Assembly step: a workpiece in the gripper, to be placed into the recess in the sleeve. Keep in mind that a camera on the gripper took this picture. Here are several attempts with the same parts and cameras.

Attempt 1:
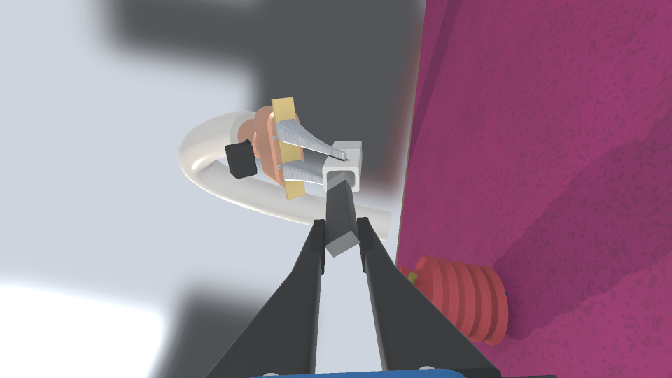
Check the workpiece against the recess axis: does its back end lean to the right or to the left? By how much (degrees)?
7 degrees right

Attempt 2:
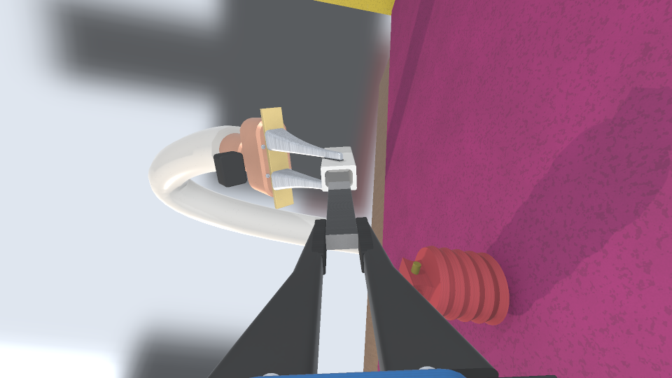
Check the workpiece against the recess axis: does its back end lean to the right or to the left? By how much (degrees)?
0 degrees

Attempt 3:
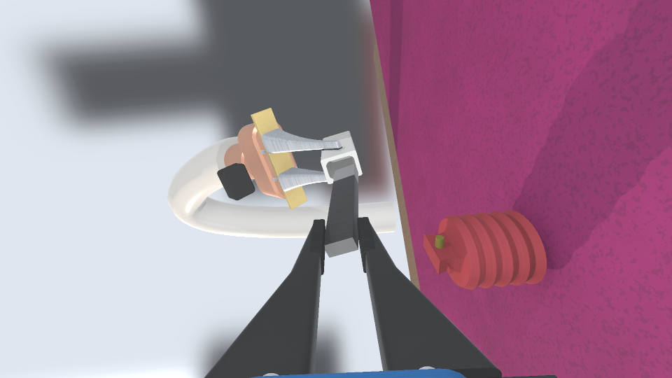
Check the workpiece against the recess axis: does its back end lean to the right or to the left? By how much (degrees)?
6 degrees left

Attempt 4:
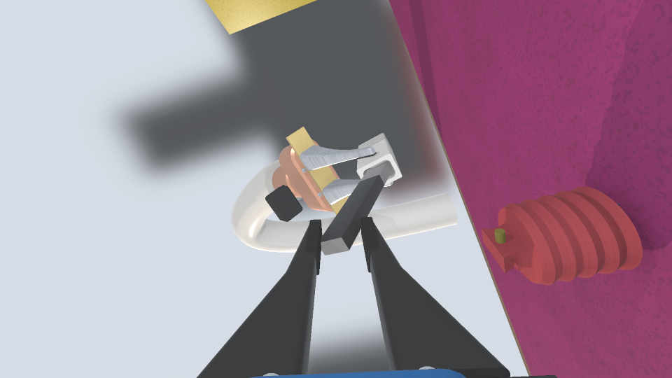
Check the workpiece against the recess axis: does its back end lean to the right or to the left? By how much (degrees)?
20 degrees left

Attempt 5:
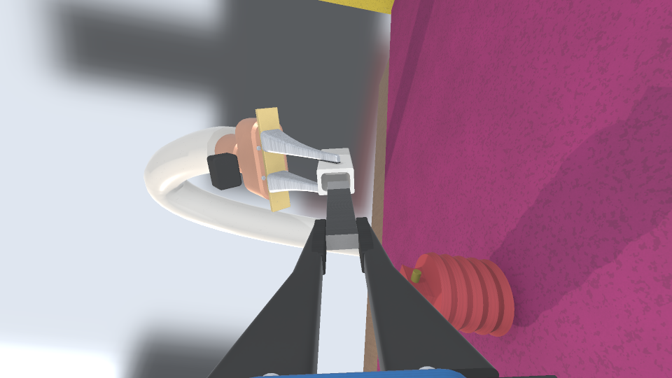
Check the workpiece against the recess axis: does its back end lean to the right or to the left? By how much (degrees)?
1 degree right

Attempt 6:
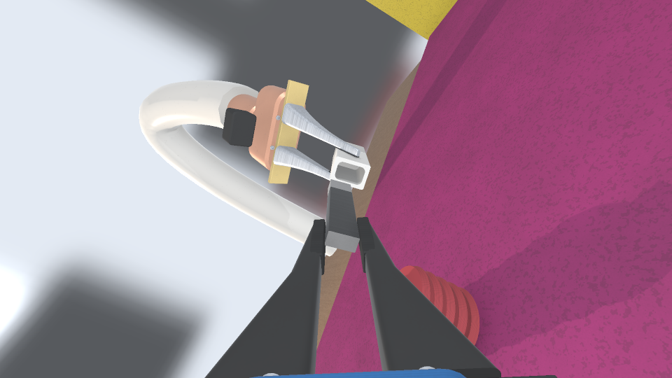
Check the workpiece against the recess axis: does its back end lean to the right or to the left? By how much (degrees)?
2 degrees right
